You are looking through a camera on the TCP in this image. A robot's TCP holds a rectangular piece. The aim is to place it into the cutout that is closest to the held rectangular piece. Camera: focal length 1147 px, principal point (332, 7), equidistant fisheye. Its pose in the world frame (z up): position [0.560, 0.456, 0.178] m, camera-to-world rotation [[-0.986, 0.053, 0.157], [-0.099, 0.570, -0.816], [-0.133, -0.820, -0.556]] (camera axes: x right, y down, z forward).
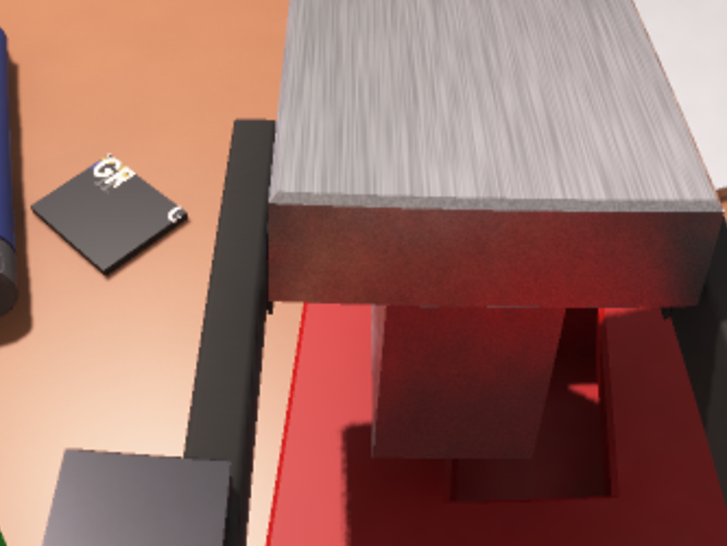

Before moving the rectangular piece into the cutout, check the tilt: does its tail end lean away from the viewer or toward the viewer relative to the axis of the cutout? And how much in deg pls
6 degrees away
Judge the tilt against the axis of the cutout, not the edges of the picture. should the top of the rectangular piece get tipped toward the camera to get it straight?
yes
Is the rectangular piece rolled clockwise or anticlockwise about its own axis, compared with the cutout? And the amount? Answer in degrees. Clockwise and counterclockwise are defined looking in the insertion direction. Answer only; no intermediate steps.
5 degrees anticlockwise
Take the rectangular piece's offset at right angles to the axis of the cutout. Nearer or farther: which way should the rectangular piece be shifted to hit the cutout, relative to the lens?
Nearer
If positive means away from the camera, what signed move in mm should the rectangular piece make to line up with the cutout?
-3.5 mm
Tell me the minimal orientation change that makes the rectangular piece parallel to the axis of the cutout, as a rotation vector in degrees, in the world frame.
[-7, 9, 0]
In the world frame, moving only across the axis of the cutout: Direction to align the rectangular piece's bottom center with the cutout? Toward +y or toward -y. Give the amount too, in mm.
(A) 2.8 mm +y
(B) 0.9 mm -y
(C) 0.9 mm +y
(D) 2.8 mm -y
A
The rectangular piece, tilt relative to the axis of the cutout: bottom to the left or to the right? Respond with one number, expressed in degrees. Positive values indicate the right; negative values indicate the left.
-9
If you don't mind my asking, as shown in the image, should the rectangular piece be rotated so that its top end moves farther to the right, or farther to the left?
Its top end should move 9° farther to the left.
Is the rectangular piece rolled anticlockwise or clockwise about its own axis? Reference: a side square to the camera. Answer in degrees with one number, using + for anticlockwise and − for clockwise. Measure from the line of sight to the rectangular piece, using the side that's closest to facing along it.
9
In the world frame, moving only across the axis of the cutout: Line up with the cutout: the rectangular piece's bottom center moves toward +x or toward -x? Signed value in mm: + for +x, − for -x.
-13.3
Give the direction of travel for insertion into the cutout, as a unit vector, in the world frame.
[0.00, 0.00, -1.00]
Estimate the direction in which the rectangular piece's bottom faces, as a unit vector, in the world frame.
[0.15, 0.12, -0.98]
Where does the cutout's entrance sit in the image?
(529, 394)
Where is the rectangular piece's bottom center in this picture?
(445, 367)
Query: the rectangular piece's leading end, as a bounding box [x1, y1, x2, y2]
[370, 287, 531, 458]
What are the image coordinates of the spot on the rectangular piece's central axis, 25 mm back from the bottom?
(461, 250)
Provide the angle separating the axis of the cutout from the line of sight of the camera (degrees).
36
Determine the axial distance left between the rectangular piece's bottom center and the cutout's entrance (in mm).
4.1
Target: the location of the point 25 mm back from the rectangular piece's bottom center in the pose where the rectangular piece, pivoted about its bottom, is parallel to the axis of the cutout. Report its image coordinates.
(434, 263)
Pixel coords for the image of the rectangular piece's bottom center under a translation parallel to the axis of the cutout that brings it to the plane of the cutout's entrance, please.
(447, 382)
